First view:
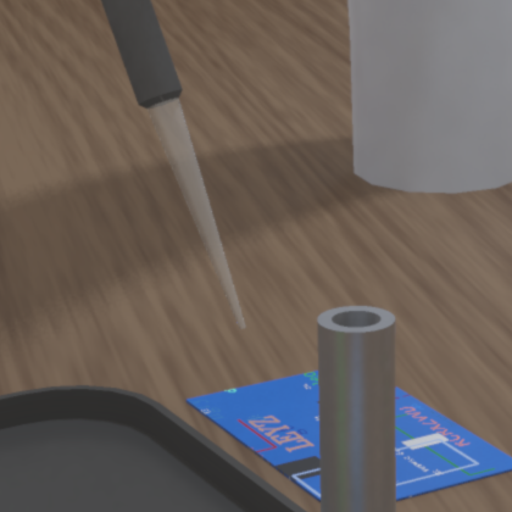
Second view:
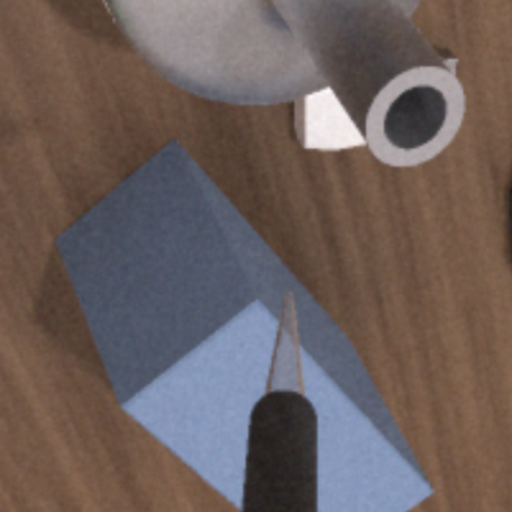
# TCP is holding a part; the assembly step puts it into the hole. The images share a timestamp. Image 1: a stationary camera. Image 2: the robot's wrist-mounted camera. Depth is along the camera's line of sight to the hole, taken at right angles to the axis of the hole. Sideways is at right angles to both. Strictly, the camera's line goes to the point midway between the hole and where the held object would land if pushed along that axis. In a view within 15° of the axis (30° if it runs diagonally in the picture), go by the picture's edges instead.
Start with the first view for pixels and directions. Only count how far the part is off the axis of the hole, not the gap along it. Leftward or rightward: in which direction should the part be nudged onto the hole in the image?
Rightward
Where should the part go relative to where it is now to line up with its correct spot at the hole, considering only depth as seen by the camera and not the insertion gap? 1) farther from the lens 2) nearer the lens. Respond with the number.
1
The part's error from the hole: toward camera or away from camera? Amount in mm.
Toward camera, 17.6 mm.
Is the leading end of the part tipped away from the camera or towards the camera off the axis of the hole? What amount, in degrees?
Towards, 18.0°
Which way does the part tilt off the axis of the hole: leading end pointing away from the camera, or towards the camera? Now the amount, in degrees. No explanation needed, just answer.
Towards, 18.0°
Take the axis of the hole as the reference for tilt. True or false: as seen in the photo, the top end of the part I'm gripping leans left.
True
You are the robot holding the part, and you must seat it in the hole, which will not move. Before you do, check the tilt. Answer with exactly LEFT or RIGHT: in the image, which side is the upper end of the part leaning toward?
LEFT
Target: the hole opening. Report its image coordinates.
x=356, y=318
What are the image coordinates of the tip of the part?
x=243, y=328
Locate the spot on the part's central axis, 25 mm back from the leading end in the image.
x=188, y=176
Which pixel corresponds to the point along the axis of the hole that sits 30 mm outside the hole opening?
x=354, y=142
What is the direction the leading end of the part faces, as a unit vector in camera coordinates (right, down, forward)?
[0.33, 0.94, 0.04]
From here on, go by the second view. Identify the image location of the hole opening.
x=415, y=117
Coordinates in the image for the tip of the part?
x=288, y=294
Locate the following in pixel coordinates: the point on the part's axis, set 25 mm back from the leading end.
x=285, y=373
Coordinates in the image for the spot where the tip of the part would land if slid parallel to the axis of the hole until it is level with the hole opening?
x=276, y=271
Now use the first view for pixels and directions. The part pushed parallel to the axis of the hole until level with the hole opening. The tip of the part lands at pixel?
x=244, y=359
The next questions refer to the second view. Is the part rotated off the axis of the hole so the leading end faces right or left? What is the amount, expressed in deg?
Right, 8.0°
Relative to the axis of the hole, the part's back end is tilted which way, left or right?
Left
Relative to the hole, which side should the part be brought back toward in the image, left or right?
Right
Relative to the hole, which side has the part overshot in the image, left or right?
Left
